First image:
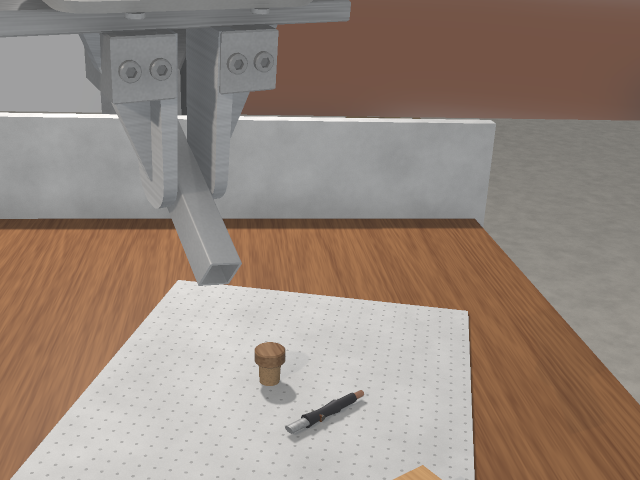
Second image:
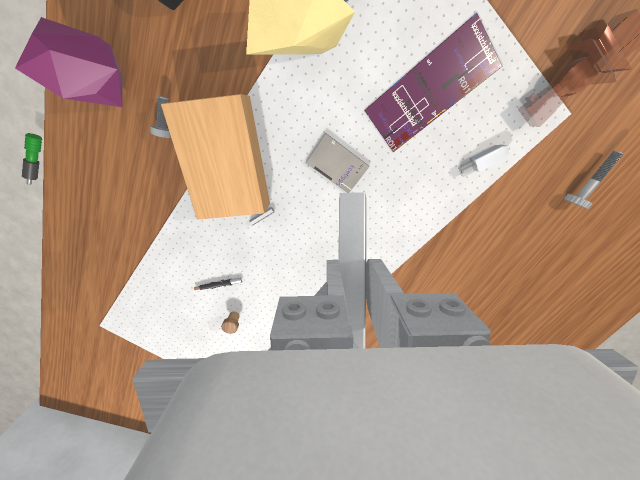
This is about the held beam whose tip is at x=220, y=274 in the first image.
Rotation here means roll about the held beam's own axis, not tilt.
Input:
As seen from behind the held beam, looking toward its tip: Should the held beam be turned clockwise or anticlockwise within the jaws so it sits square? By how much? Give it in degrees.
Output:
12.1° clockwise
